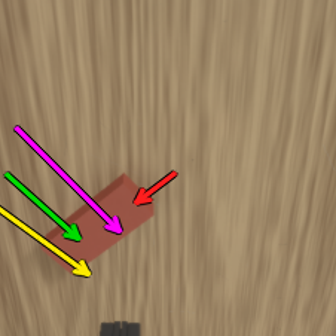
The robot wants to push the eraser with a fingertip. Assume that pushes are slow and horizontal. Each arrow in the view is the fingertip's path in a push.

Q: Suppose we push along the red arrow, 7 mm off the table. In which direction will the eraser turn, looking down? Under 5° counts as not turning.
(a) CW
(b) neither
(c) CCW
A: b
